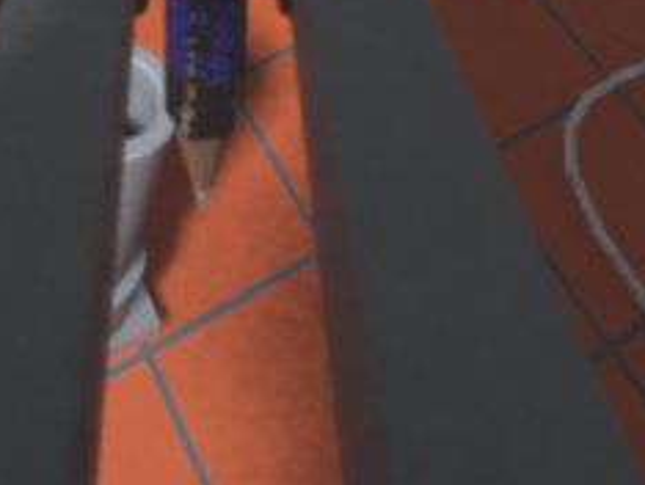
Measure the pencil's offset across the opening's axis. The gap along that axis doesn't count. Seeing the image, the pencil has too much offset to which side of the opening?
The right

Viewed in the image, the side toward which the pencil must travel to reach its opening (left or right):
Left

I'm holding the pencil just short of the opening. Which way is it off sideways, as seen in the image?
Right.

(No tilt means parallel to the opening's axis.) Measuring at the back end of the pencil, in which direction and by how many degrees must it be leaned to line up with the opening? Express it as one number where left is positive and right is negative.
-11°

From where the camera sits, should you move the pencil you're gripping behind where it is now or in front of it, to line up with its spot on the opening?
Behind

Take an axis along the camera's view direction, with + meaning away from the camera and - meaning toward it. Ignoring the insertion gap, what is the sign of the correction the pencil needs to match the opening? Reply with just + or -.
+
